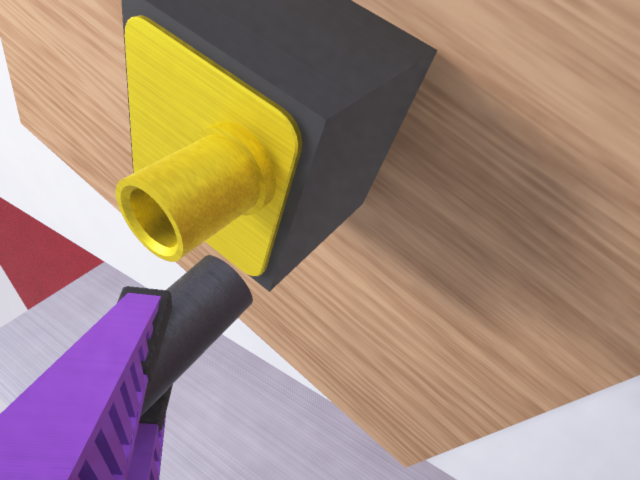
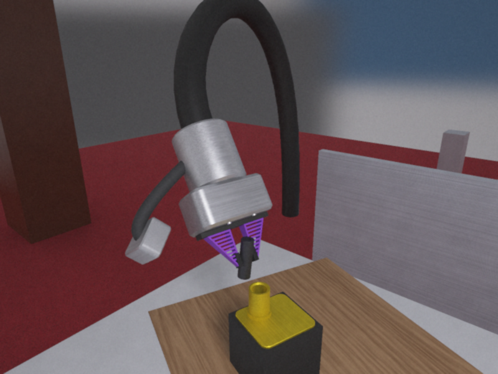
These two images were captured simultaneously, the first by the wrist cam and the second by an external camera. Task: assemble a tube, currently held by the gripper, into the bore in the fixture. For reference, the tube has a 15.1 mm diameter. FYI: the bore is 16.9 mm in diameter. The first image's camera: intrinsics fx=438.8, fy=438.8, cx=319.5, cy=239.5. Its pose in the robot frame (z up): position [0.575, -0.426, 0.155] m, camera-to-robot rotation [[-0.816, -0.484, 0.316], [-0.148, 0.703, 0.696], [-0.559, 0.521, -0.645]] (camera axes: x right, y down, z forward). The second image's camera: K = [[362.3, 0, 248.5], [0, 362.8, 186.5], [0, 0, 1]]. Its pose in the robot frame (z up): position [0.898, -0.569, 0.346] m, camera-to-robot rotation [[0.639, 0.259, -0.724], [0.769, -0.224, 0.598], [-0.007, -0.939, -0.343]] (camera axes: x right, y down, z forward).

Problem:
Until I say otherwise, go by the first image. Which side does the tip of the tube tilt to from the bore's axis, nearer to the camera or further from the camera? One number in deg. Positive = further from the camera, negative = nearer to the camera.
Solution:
-6

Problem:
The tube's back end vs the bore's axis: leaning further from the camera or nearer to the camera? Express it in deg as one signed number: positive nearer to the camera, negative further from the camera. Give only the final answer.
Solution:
-6

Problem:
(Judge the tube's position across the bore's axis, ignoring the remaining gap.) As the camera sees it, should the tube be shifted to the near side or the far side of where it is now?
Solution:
the far side

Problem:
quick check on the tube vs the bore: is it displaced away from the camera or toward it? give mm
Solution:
toward the camera, 15.8 mm
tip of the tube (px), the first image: (227, 281)
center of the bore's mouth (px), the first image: (148, 222)
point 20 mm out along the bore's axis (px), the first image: (74, 267)
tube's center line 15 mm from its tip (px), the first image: (176, 328)
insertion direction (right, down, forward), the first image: [0.56, -0.52, 0.64]
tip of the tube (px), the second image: (243, 276)
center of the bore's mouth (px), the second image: (259, 288)
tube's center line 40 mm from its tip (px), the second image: (247, 244)
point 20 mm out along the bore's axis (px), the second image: (259, 272)
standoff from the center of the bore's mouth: 1.1 mm
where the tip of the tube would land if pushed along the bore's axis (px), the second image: (243, 277)
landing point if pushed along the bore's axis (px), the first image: (230, 278)
